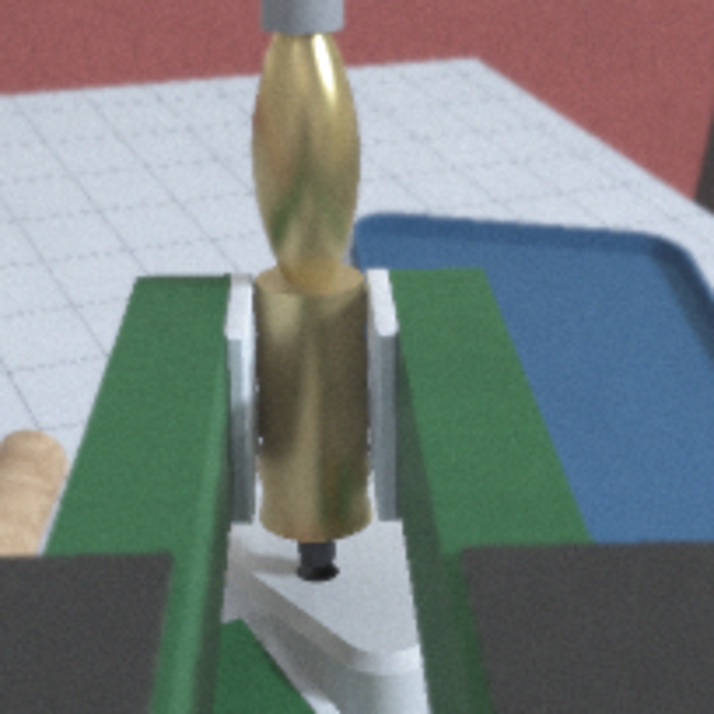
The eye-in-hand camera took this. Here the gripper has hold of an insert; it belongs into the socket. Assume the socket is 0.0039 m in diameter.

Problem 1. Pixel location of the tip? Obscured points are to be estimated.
(317, 558)
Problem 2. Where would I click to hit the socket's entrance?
(317, 571)
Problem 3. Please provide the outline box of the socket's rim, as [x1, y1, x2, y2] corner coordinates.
[297, 561, 337, 581]
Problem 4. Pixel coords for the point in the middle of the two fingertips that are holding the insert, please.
(311, 357)
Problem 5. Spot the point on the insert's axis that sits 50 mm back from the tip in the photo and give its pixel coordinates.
(303, 63)
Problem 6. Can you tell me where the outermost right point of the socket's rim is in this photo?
(337, 570)
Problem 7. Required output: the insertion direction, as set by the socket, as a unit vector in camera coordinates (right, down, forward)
[0.03, 0.98, 0.21]
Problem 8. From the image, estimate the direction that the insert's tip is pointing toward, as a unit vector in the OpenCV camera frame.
[0.03, 0.98, 0.22]
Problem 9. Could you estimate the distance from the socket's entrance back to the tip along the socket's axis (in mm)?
1 mm
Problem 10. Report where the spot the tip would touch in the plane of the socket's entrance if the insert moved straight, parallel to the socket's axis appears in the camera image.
(317, 571)
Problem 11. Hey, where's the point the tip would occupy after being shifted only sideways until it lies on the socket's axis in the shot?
(317, 558)
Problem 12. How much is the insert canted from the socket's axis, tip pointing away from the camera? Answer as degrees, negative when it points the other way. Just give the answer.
0
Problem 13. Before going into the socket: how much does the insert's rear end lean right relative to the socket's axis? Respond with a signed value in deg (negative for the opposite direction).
0
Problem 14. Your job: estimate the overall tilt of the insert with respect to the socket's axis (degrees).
0°
